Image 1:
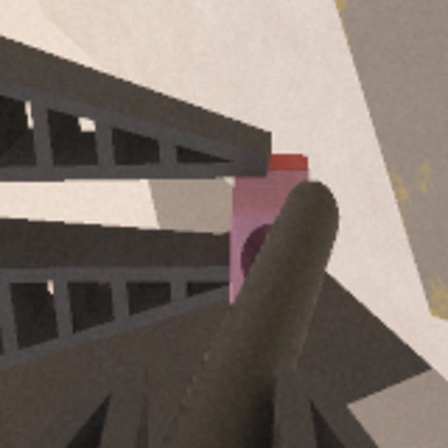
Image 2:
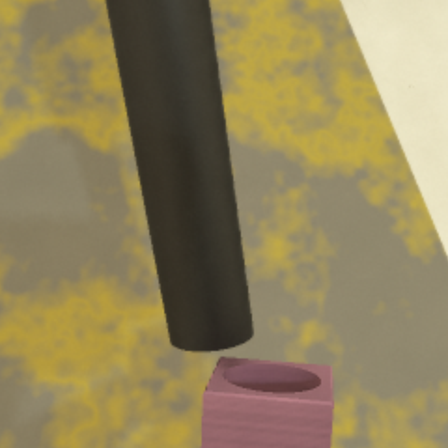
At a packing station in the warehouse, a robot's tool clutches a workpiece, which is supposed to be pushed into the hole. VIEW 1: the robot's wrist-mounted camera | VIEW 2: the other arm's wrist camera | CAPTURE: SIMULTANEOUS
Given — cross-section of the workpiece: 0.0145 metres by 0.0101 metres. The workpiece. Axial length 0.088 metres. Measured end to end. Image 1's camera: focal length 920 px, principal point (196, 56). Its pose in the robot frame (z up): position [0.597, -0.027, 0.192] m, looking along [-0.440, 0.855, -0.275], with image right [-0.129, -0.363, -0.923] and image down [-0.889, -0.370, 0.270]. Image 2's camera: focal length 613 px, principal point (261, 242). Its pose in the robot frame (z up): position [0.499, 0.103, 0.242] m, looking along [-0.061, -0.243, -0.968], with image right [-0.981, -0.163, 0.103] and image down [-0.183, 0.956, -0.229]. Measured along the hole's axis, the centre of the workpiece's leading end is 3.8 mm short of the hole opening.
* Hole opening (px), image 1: (271, 261)
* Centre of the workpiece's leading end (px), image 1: (310, 219)
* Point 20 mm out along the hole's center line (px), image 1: (272, 325)
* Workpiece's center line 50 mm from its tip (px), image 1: (256, 353)
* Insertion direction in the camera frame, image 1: [0.06, -0.31, 0.95]
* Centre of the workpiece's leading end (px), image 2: (211, 335)
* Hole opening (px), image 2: (272, 377)
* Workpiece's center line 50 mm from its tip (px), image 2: (161, 25)
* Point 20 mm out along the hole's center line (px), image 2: (278, 253)
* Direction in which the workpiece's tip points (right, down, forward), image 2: [0.11, 0.93, 0.35]
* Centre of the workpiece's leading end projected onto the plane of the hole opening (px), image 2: (211, 356)
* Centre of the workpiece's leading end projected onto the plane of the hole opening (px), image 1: (309, 209)

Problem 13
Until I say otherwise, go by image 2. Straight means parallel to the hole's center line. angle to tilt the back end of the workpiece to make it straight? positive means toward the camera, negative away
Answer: -10°

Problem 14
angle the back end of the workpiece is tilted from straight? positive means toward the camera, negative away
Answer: +10°

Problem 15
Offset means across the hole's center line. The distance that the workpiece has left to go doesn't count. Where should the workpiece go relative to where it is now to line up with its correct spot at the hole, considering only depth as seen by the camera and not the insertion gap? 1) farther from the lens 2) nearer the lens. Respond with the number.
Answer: 2

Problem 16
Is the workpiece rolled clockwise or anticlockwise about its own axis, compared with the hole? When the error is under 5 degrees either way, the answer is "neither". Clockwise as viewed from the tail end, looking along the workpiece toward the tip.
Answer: neither

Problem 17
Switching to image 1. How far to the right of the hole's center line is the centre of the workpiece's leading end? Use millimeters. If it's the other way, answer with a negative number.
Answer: 8
